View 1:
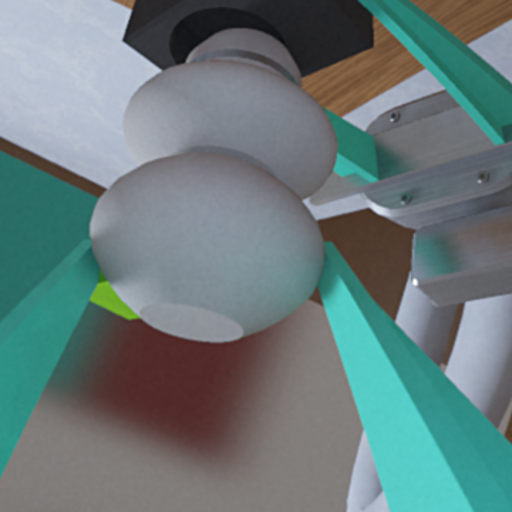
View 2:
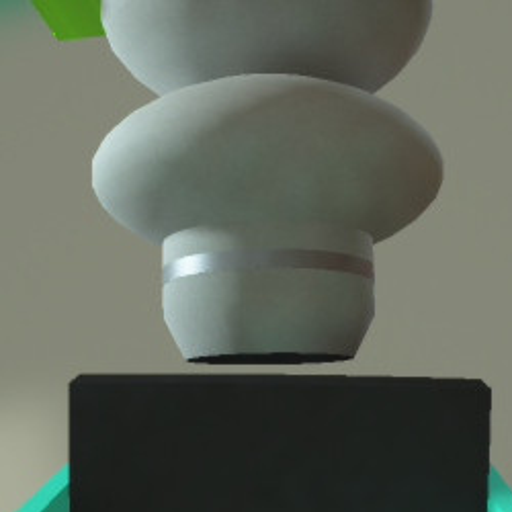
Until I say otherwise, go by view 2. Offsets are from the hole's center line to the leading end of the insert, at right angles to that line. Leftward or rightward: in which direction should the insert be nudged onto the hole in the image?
Leftward
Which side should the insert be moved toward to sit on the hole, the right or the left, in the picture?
left
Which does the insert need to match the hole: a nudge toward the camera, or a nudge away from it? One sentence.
It needs a nudge away from the camera.
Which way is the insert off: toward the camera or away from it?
Toward the camera, 4.2 mm.
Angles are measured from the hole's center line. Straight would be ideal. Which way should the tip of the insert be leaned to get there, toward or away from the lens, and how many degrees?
Away from the lens, 2°
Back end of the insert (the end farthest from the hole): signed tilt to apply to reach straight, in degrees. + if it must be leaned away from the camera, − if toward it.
-2°
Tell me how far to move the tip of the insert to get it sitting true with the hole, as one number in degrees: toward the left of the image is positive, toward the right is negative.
2°
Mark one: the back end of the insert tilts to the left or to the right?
left
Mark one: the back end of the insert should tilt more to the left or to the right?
right
